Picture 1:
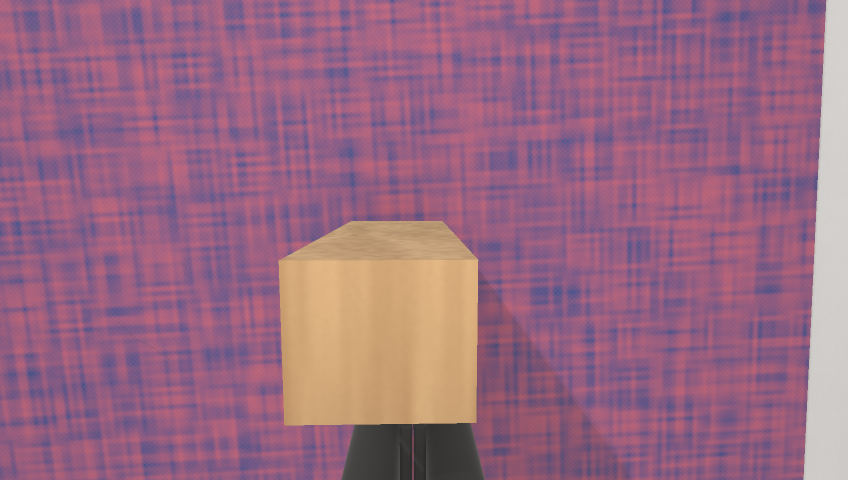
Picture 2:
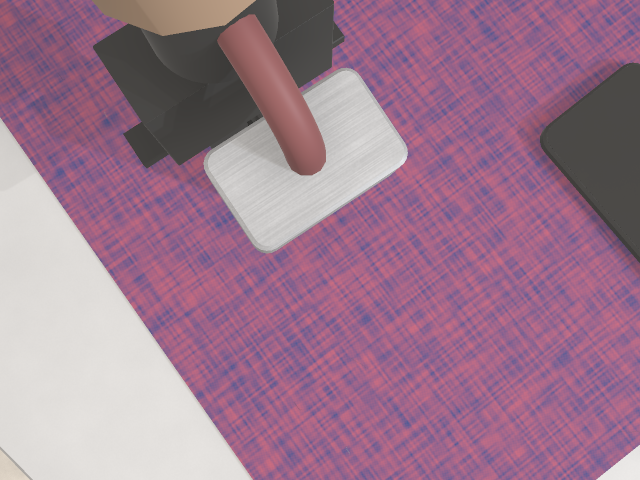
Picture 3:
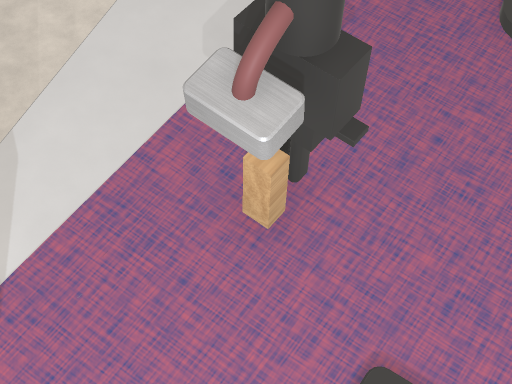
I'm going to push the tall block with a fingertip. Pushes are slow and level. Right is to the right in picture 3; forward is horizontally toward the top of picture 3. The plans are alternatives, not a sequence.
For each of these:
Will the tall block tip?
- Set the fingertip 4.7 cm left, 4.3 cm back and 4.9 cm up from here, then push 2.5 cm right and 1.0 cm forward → Yes
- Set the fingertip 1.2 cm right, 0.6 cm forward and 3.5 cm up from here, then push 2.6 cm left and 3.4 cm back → Yes
